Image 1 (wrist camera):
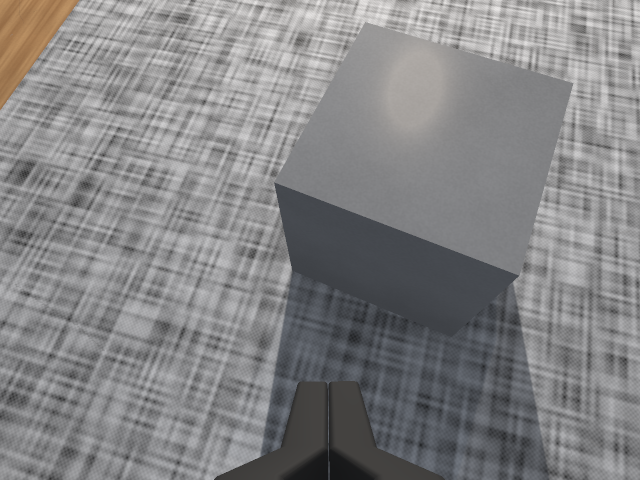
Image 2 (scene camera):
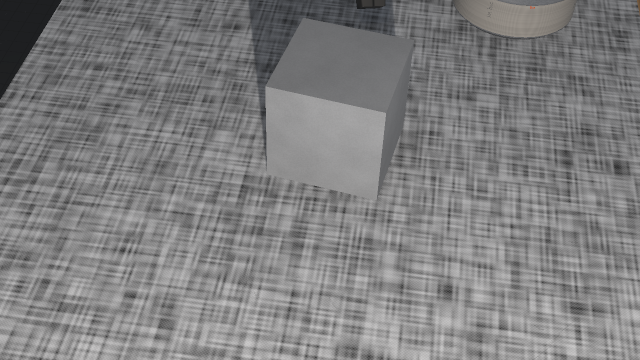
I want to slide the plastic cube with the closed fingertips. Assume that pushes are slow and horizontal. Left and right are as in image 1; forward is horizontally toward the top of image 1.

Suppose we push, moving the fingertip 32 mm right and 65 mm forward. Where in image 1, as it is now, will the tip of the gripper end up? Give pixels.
(434, 183)

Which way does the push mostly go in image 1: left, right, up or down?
up

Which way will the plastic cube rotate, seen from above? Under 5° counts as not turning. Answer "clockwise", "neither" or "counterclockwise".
counterclockwise

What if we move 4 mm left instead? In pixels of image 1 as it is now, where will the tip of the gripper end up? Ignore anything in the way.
(313, 417)

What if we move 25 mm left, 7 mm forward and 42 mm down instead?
(251, 403)

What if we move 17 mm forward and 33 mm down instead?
(328, 368)
